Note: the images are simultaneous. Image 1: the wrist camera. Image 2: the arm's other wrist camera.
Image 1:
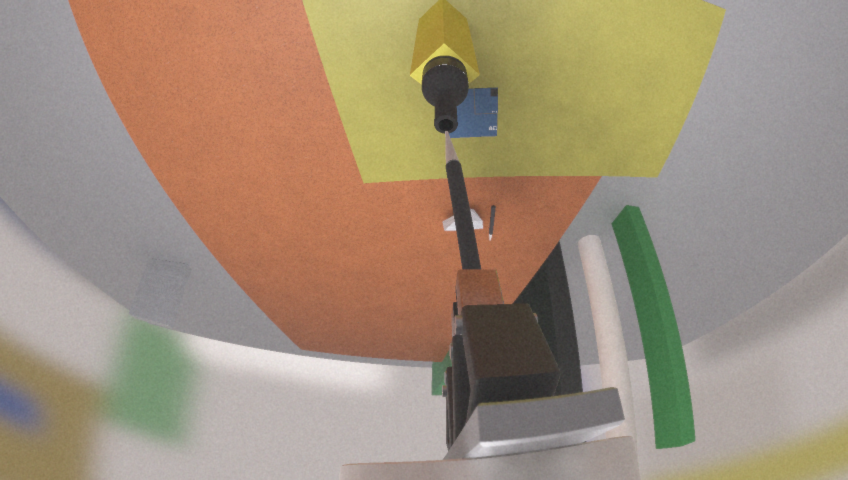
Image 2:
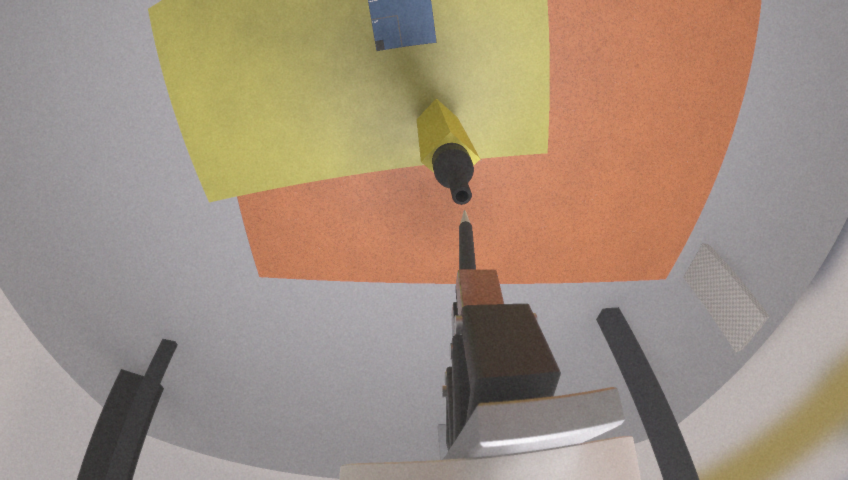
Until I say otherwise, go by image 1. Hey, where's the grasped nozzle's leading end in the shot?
(446,131)
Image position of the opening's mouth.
(446,125)
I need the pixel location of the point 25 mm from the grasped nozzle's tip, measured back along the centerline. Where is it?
(454,174)
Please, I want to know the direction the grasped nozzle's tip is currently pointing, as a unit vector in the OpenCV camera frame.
[-0.10, -0.89, 0.44]
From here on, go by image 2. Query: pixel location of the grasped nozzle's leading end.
(464,211)
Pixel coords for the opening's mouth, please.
(462,196)
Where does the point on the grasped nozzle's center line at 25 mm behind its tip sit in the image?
(465,231)
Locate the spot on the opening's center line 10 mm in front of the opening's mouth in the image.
(464,205)
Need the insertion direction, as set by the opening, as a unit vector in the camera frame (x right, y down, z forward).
[-0.05, -0.59, 0.81]
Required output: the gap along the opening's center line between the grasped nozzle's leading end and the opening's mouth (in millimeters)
10
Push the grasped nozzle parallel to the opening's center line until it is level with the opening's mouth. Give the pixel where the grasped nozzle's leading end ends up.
(461,202)
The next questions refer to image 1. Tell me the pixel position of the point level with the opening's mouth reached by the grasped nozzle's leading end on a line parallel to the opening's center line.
(446,119)
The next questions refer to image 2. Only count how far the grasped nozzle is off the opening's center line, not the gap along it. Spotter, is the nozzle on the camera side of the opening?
No
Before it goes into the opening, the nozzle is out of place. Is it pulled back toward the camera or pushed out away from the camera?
Pushed out
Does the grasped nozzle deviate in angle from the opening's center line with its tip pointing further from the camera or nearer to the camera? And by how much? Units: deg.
10° further
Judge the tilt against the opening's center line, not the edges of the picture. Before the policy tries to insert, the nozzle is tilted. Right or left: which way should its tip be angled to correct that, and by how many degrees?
Left, 5 degrees
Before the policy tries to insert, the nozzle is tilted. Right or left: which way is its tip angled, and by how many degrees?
Right, 5 degrees
